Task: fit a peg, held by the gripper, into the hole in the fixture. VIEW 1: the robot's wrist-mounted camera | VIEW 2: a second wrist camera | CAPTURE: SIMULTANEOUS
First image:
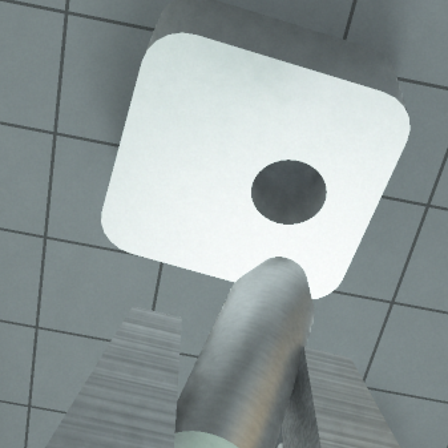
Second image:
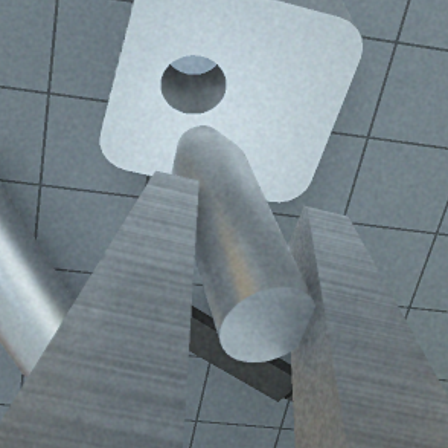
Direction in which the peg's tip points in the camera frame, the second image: [-0.26, -0.45, 0.85]
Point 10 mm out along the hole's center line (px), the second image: (193, 109)

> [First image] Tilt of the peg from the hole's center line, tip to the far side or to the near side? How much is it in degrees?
4° to the far side

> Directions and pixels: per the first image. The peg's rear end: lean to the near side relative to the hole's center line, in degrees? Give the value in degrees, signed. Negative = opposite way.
+4
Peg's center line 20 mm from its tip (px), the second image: (228, 220)

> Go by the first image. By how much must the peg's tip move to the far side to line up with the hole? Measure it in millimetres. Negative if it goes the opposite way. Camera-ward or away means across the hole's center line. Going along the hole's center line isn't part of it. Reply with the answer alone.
-0.9

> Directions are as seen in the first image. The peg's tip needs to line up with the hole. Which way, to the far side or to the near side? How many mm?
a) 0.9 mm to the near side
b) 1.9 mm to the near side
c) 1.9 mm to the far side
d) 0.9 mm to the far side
a
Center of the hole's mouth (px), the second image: (193, 85)

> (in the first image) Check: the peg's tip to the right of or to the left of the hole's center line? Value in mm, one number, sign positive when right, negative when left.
-1.2

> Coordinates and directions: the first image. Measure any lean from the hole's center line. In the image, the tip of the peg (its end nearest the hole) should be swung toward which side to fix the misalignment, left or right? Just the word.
left
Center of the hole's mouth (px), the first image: (288, 192)
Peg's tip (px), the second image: (199, 145)
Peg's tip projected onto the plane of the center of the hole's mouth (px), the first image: (282, 197)
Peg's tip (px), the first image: (282, 279)
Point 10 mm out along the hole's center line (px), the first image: (289, 223)
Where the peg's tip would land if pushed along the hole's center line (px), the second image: (199, 81)
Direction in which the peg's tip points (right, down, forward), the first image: [0.27, -0.43, 0.86]

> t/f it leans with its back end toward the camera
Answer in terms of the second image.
false

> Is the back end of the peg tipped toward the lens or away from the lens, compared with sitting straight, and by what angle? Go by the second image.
Away from the lens, 3°
